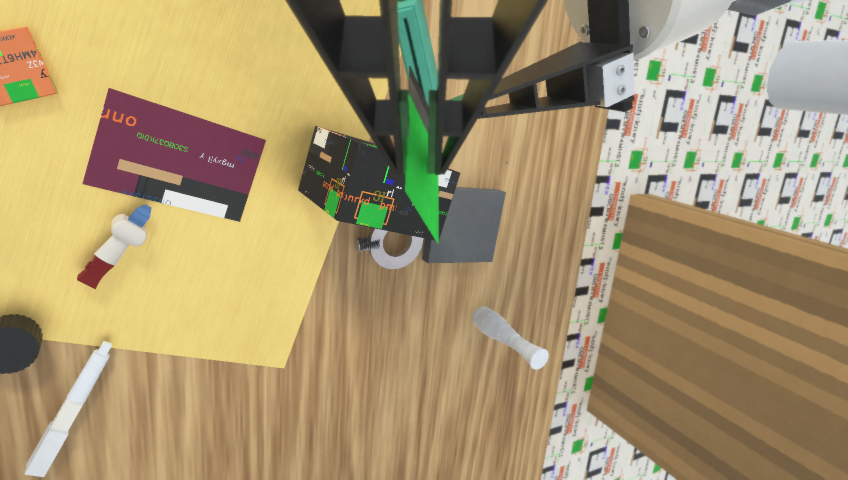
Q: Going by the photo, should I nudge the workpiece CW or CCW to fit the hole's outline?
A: Nudge it 3° CW.
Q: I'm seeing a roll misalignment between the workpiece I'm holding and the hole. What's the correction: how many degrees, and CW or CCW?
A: 3° CW
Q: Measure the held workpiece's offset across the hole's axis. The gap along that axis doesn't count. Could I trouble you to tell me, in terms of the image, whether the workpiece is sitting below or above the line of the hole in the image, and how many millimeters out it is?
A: Below, 5 mm
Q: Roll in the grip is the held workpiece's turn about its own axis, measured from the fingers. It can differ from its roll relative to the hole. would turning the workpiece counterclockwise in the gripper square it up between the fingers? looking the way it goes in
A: no
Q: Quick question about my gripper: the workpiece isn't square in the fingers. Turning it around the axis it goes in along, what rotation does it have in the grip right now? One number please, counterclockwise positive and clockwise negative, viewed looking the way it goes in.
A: 17°
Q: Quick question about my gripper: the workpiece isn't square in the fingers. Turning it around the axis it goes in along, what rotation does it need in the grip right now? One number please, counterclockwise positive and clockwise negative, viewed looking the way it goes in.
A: -17°
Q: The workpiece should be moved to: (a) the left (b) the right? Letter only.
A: a
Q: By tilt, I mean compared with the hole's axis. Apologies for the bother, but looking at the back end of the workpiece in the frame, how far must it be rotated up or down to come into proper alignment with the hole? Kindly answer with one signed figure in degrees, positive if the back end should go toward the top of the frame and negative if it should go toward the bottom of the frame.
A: +32°
